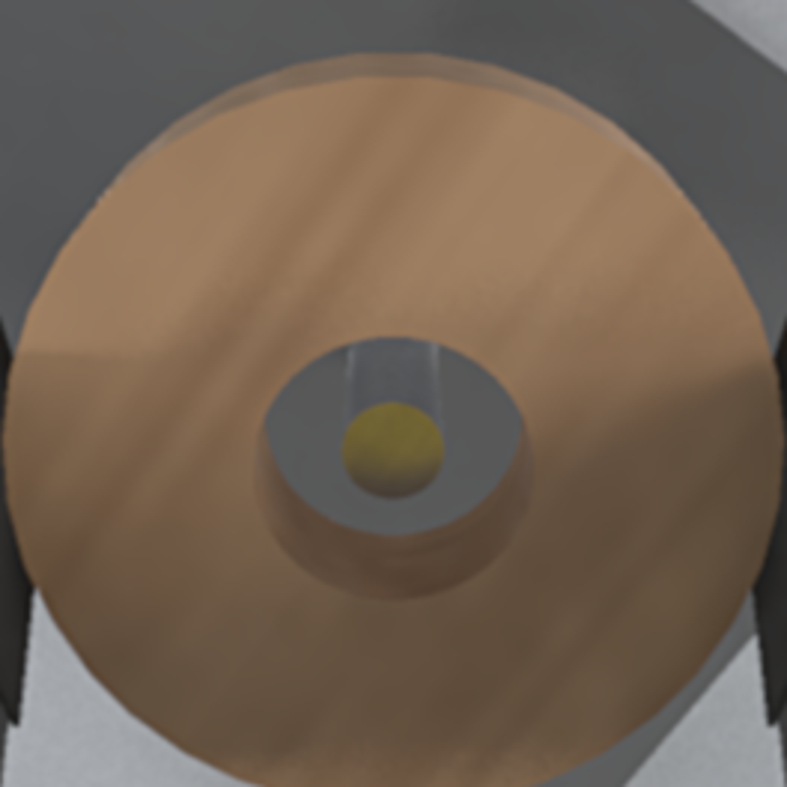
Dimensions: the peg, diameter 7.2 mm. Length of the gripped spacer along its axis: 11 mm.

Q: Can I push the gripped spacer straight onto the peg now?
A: Yes. It's lined up and straight, so push it straight on.
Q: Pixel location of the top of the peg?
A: [392, 451]
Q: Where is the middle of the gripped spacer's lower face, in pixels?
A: [393, 415]
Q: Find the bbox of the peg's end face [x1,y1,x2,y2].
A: [341, 402, 444, 499]
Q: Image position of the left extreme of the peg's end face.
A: [341, 451]
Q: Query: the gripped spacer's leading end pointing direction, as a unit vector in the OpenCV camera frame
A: [0.00, -0.36, 0.93]
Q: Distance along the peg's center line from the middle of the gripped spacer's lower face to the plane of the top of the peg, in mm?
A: 1 mm
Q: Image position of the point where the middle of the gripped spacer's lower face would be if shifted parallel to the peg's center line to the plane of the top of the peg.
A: [393, 410]
